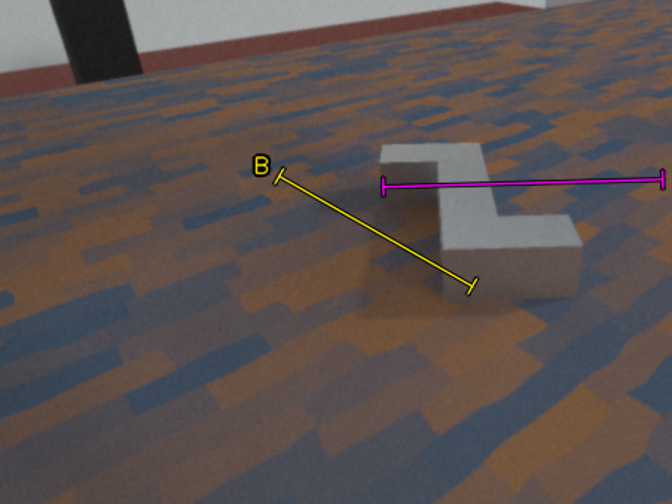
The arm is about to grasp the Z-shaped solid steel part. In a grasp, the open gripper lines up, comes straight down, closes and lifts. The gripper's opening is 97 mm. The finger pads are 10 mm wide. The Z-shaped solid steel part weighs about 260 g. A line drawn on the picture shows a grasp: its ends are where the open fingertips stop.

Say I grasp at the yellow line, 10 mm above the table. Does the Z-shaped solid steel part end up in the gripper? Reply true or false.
false
